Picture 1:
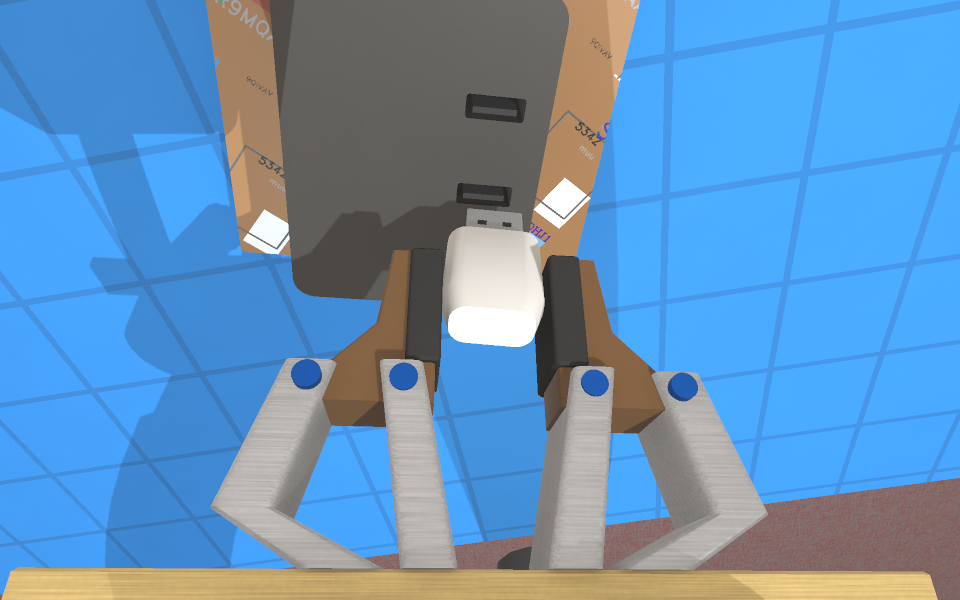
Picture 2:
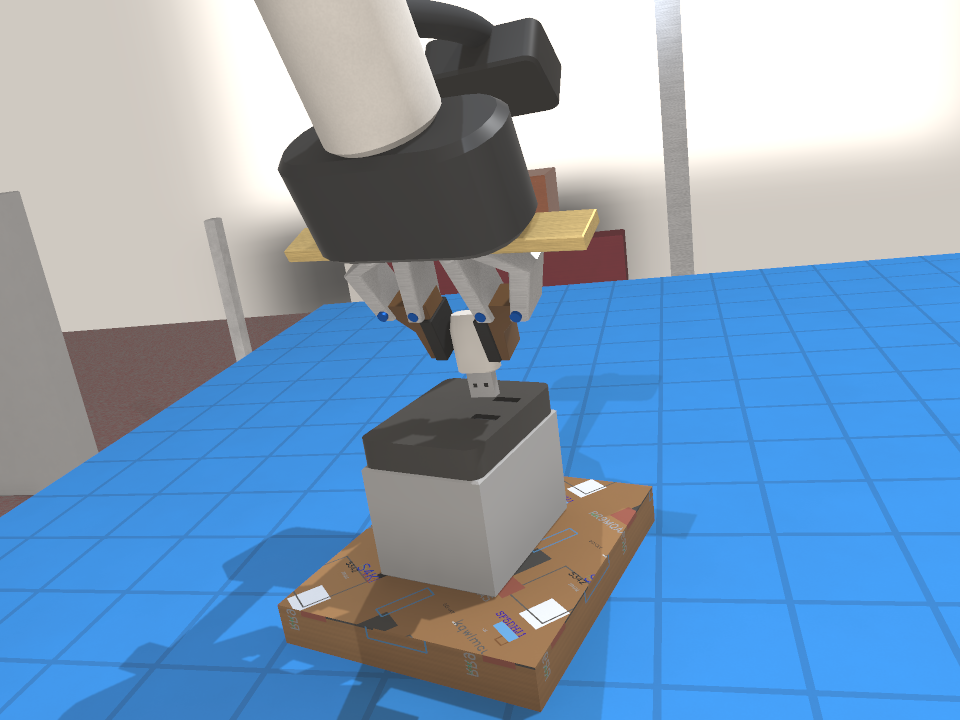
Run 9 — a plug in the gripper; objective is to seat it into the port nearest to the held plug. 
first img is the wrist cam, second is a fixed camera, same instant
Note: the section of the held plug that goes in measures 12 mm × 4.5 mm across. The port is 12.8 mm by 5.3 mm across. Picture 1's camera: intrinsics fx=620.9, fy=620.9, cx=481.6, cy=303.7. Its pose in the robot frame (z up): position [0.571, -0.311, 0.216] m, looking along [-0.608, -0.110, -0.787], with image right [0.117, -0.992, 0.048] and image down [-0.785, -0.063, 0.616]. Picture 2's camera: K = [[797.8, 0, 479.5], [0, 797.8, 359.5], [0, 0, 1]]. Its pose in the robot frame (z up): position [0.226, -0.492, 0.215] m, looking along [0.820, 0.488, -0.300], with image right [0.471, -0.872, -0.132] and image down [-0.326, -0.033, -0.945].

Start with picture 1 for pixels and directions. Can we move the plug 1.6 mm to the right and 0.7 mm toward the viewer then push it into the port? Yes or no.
No. That move goes the wrong way. Swing the plug's rear end 4.0 deg to the right, pivoting on its leading end. Move the plug 1.6 mm to the left and 0.7 mm toward the viewer. Then push it straight in.
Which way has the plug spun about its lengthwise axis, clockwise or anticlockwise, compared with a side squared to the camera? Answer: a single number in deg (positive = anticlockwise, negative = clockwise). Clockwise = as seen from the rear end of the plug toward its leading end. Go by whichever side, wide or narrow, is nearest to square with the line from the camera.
-5.2
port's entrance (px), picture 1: (484, 195)
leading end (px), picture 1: (493, 219)
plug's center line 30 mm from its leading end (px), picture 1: (492, 301)
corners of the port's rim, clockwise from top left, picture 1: (457, 182), (512, 187), (509, 207), (455, 203)
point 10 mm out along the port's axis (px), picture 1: (486, 216)
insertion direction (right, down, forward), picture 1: [-0.05, -0.62, 0.79]
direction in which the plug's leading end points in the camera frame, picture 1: [0.02, -0.61, 0.79]
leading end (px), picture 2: (485, 395)
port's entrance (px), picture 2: (485, 417)
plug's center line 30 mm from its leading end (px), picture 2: (471, 328)
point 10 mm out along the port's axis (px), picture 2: (482, 395)
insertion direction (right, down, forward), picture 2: [0.13, 0.94, 0.30]
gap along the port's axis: 10.2 mm
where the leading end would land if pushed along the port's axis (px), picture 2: (488, 417)
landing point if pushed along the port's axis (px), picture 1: (491, 197)
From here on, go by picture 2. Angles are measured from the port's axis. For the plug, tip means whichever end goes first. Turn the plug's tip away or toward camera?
away
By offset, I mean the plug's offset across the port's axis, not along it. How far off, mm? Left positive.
-1.3 mm
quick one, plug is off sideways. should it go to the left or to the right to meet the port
to the left
